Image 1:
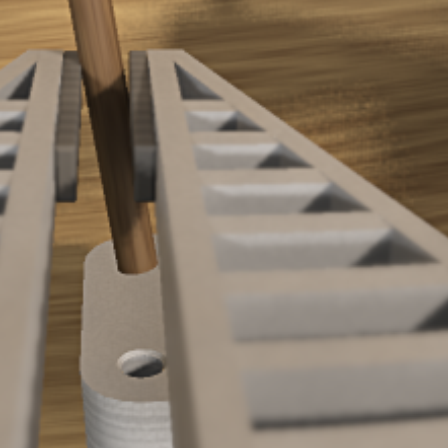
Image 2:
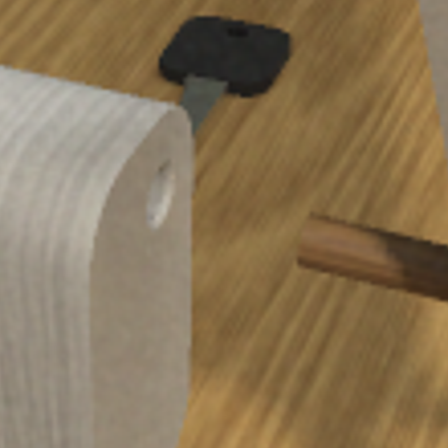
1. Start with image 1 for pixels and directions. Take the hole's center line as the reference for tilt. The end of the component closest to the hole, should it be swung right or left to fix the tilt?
It should be swung left.

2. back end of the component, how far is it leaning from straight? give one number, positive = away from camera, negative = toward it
+5°

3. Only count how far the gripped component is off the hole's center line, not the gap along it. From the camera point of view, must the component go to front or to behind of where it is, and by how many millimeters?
To front, 1.1 mm

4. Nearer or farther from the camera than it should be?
farther

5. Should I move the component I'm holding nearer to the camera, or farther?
I should move it nearer.
